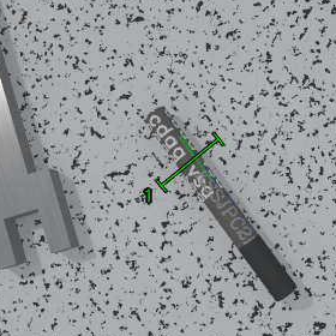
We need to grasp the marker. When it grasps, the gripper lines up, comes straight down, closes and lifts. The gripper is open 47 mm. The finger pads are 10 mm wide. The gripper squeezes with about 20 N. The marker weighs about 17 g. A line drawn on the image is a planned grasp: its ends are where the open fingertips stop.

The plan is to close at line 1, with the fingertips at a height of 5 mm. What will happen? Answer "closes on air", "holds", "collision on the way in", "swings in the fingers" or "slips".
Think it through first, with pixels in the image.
Open fingertips: (161, 185) and (218, 139)
Way in: clear.
The fingers overlap it by 11 mm from their tips.
Width at the pads: 16 mm
Once gripped, the pads press on it head-on.
Weight: about 17 g
Center of mass: (220, 203), 33 mm horizontally from the middle of where it's gripped
The pads can hold that.
Answer: holds
